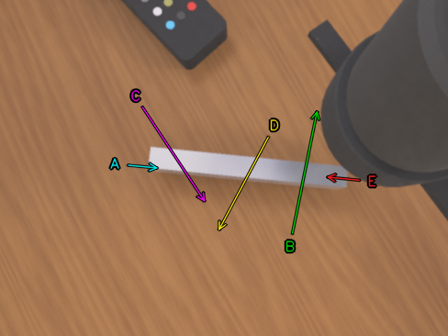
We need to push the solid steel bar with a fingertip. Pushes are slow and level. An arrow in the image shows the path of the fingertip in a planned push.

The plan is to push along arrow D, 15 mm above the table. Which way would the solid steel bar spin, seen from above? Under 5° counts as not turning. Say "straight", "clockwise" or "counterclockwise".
clockwise
